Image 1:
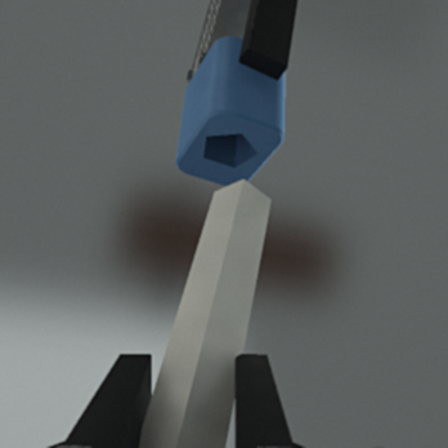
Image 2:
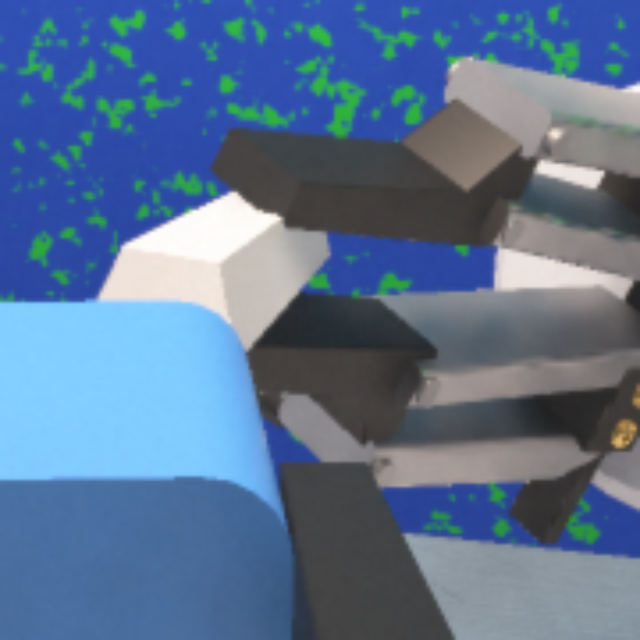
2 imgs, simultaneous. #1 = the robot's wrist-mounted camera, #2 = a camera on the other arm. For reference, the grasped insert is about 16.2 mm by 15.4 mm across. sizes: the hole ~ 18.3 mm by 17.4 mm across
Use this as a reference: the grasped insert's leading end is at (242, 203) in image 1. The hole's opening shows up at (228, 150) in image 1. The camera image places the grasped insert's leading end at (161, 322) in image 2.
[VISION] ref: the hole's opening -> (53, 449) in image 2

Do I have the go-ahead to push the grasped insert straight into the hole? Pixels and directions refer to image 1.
Not yet. Swing the grasped insert's rear end 7° right and 18° away from the camera, pivoting on its leading end. Turn it 25° clockwise, as seen from its rear end. Move the grasped insert 5 mm left and 9 mm away from the camera. Then guide it straight in.
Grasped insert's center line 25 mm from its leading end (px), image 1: (227, 264)
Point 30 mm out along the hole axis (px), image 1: (222, 231)
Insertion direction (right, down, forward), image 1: [0.06, -0.78, 0.62]
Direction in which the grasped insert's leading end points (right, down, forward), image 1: [0.17, -0.54, 0.83]
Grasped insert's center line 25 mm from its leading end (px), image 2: (201, 291)
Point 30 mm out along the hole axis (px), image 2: (56, 317)
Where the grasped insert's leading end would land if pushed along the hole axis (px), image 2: (176, 437)
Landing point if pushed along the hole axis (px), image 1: (246, 132)
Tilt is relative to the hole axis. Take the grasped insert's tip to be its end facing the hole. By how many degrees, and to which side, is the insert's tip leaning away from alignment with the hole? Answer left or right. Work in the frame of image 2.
13 degrees, left
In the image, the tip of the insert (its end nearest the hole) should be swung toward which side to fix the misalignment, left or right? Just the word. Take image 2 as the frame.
right
